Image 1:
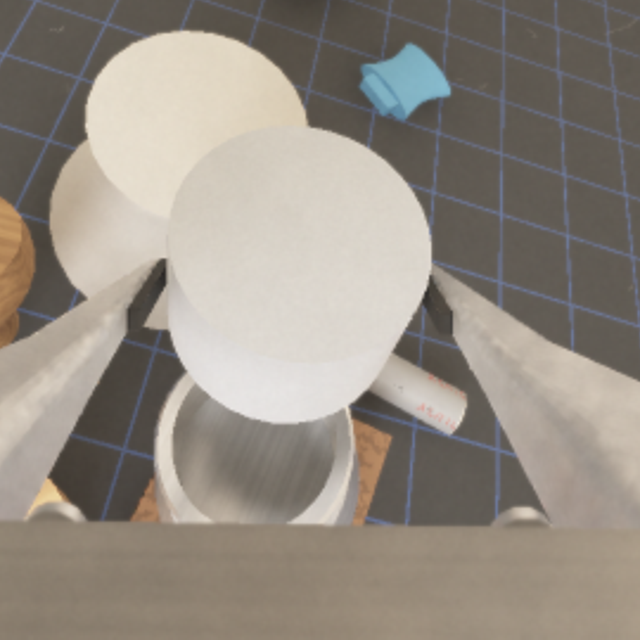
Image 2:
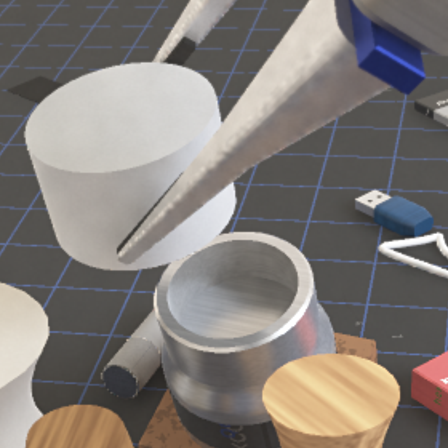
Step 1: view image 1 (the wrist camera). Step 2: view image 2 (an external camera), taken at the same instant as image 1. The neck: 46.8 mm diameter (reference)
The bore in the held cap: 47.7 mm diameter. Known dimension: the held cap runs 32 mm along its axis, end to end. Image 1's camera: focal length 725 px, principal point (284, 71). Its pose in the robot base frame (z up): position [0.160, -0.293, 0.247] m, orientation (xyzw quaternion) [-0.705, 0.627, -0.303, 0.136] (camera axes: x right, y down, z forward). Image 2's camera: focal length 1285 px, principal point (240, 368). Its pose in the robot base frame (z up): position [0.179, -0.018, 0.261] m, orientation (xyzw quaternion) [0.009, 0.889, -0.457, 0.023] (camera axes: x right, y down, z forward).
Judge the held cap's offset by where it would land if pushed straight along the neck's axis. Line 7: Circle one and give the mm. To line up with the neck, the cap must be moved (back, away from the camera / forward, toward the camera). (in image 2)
Forward, toward the camera, 9.9 mm
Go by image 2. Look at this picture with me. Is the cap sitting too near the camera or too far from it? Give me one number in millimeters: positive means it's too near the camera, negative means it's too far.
-9.9 mm
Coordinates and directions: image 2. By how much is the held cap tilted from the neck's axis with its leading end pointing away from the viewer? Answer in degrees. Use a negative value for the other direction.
-7
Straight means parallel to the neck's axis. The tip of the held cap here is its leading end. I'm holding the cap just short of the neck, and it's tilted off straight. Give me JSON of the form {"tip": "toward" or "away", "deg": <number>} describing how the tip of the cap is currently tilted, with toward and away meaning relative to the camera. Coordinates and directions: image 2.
{"tip": "toward", "deg": 7}
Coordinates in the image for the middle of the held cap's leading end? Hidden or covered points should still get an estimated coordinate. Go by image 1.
(282, 302)
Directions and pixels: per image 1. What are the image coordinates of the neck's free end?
(254, 436)
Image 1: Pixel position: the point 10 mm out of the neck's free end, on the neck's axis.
(252, 422)
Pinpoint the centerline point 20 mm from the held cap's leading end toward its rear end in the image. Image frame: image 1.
(293, 259)
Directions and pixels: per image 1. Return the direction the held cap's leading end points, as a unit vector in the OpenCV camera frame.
[-0.12, 0.67, 0.73]
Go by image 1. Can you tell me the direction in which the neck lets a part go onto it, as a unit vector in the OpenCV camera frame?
[0.00, 0.69, 0.73]
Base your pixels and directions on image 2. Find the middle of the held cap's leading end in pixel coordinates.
(145, 212)
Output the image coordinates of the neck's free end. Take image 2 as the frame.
(232, 287)
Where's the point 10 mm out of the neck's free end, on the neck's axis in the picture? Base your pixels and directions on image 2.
(226, 263)
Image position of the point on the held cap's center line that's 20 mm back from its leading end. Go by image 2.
(129, 152)
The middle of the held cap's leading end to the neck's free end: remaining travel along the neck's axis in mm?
28.0 mm
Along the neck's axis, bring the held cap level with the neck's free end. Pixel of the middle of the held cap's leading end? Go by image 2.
(166, 280)
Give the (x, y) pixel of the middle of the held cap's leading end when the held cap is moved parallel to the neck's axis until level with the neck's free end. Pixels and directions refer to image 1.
(282, 353)
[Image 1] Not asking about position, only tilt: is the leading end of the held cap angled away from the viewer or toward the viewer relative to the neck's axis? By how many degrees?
Away, 1°
